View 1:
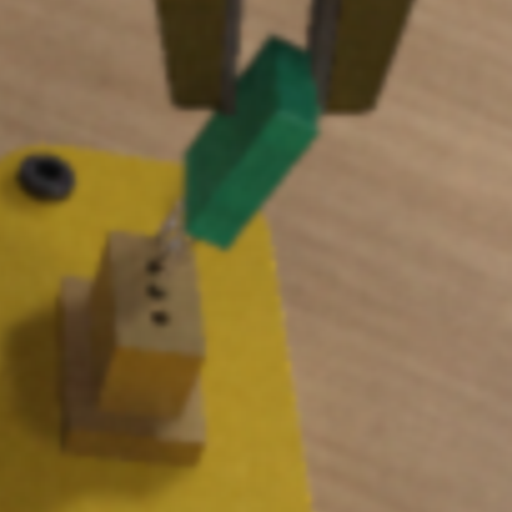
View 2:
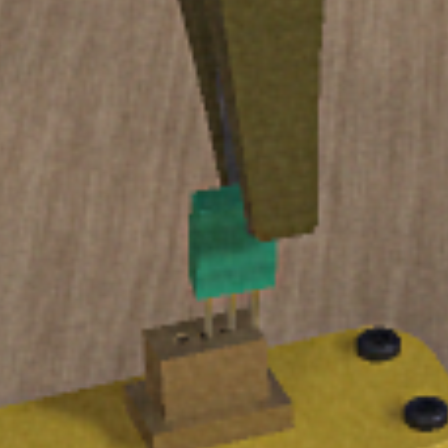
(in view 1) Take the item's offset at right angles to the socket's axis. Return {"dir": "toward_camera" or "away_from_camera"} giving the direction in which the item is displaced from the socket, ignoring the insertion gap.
{"dir": "away_from_camera"}
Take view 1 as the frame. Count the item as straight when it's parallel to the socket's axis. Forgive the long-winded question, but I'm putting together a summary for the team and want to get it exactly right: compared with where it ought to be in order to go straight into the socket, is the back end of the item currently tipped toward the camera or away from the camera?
Away
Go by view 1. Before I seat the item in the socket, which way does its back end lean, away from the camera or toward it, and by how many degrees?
Away from the camera, by 4 degrees.
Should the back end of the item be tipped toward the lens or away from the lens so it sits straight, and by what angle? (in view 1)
Toward the lens, 4°
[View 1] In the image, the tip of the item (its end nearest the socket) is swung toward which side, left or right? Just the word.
left
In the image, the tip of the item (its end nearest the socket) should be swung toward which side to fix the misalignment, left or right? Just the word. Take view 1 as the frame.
right
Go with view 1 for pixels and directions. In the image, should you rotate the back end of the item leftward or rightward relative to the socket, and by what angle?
Leftward, 14°
